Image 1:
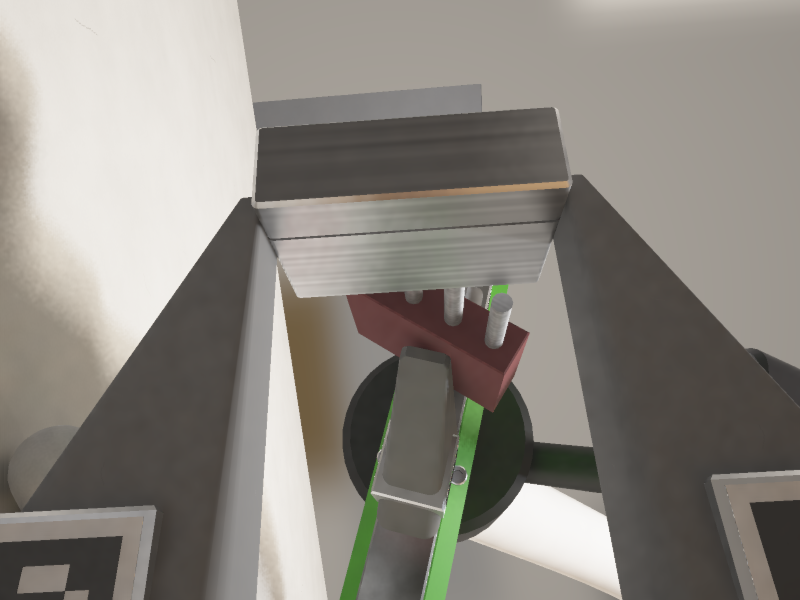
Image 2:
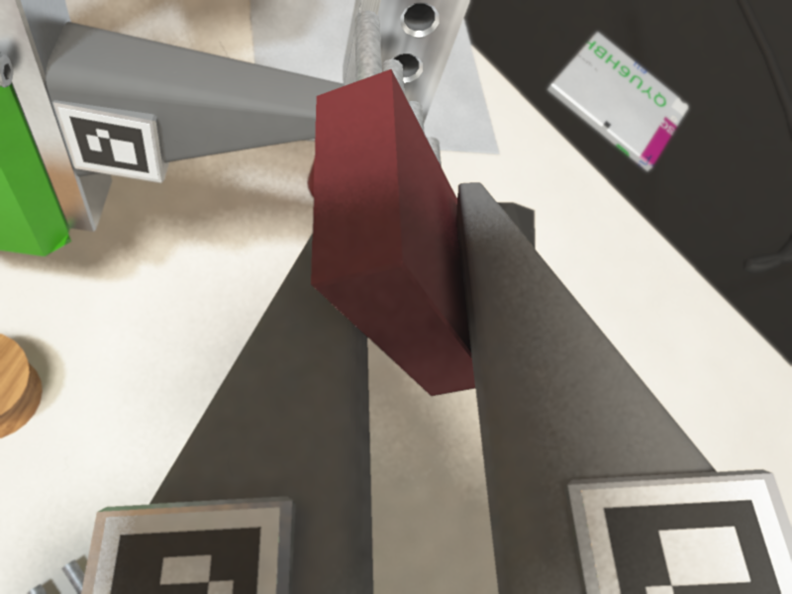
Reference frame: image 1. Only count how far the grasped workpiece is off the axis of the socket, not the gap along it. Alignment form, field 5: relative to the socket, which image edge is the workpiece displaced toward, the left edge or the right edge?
Right edge

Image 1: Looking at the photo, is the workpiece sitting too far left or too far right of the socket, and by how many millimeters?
Too far right, 3 mm
